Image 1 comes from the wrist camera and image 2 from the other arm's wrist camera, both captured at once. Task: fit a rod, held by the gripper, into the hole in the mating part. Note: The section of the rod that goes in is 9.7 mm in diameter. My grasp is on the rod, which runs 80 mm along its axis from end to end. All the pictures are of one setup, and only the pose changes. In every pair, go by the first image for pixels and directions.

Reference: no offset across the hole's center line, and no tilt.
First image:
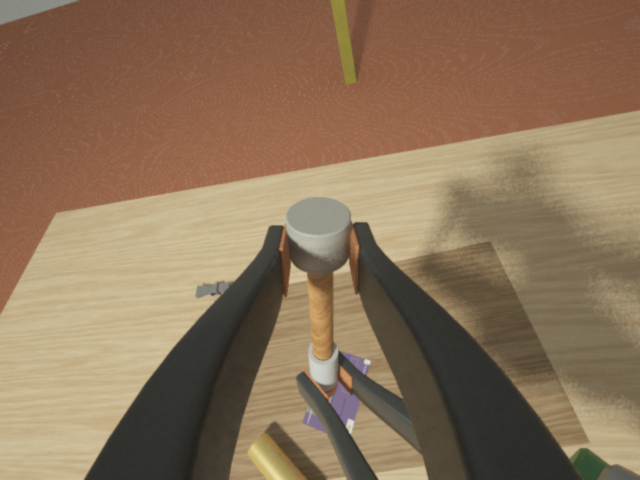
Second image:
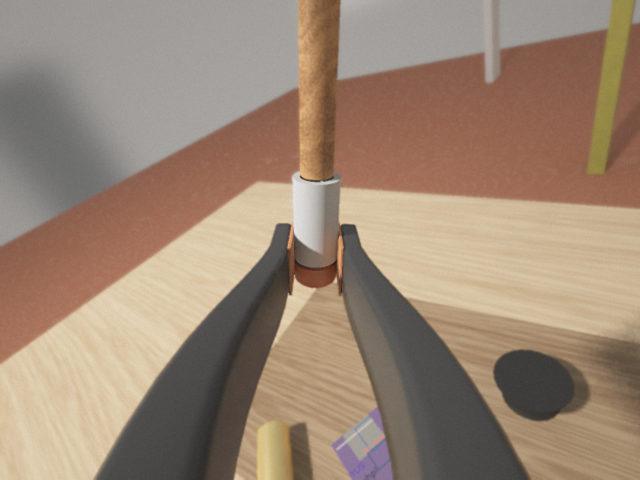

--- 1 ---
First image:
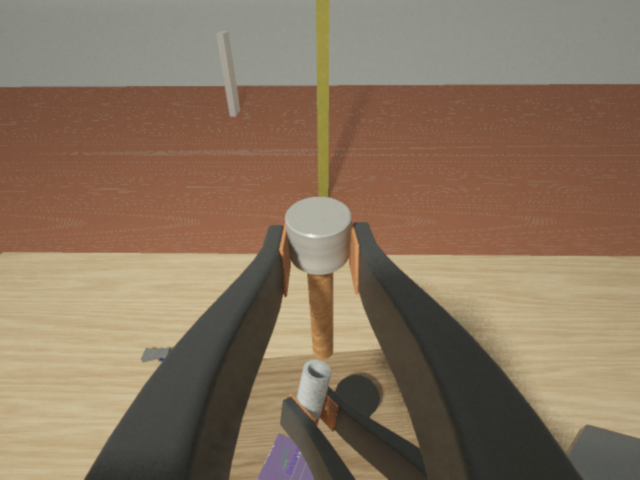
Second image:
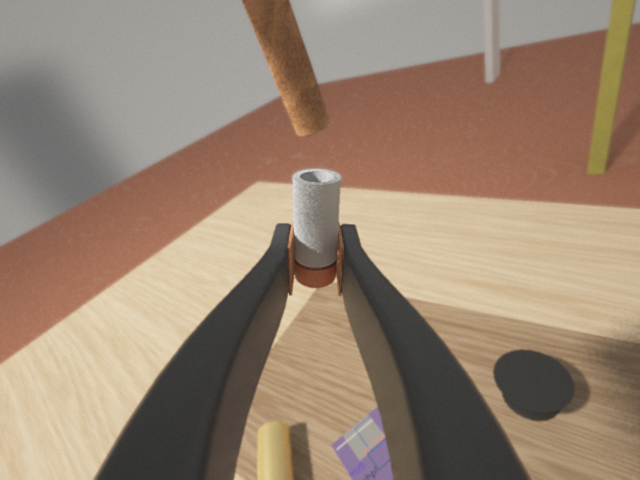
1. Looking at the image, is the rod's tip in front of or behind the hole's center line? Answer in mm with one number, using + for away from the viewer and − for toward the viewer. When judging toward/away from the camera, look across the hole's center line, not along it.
-1.5
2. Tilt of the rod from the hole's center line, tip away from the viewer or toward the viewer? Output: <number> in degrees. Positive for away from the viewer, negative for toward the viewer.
21

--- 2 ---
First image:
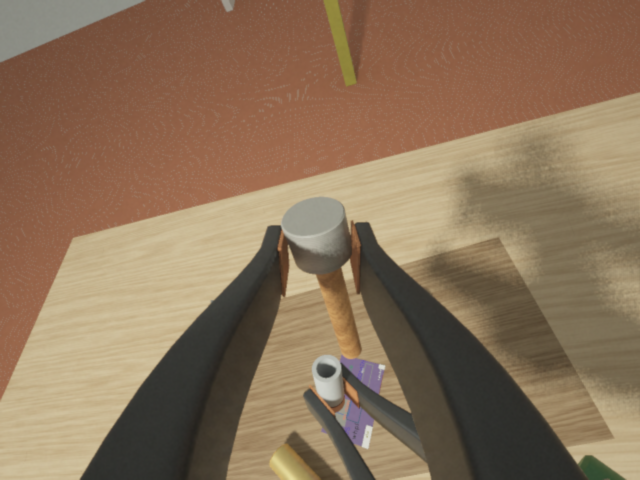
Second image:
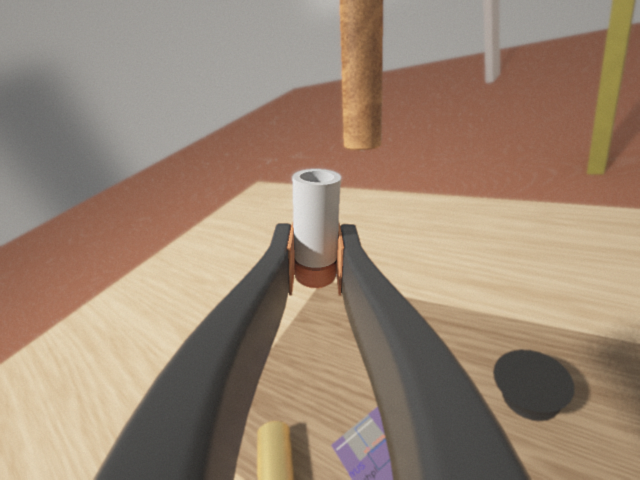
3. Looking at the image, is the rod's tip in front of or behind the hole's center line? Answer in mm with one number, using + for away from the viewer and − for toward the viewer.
1.9
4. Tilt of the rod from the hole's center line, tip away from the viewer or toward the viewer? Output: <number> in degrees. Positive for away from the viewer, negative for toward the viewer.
-1
